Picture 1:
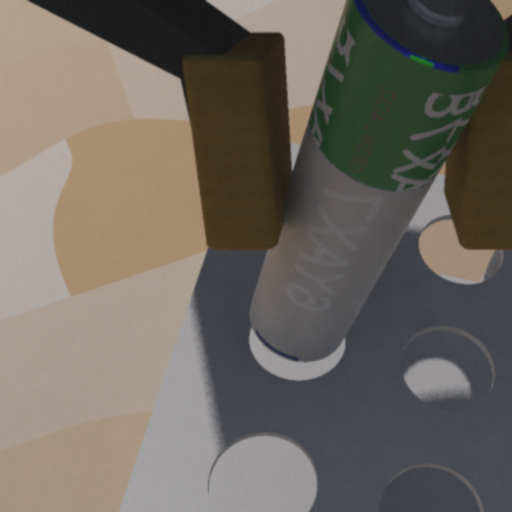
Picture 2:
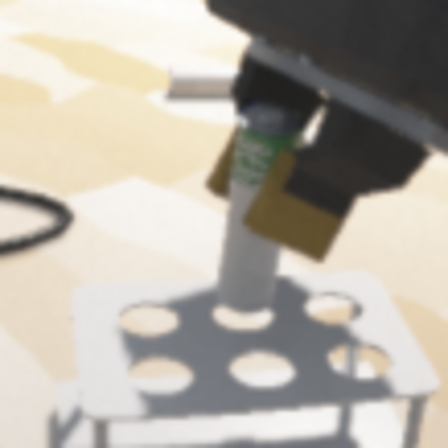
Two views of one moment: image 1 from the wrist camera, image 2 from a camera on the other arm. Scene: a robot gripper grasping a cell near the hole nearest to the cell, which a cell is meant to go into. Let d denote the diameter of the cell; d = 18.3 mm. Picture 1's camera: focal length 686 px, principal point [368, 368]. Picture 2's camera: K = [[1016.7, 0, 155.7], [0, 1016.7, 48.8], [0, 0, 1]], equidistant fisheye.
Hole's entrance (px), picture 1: [297, 337]
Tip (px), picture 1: [298, 319]
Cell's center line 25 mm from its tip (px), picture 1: [334, 237]
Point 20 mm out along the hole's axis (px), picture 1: [302, 277]
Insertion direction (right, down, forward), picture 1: [-0.13, 0.47, 0.88]
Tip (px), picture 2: [243, 295]
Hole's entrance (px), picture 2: [243, 313]
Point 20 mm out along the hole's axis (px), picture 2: [246, 258]
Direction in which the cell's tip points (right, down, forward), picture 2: [-0.08, 0.88, 0.46]
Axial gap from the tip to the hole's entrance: 6 mm
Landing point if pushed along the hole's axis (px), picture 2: [242, 313]
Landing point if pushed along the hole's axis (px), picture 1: [296, 337]
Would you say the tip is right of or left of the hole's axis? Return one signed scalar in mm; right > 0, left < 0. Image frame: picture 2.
0
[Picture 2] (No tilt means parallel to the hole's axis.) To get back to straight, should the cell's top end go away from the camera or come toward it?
Away
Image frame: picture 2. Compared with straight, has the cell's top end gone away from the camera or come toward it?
Toward
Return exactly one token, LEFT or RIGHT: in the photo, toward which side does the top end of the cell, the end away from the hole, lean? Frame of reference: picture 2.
RIGHT
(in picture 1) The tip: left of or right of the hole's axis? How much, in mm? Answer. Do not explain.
0 mm
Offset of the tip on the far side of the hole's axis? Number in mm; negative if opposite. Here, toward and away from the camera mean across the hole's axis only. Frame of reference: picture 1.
0
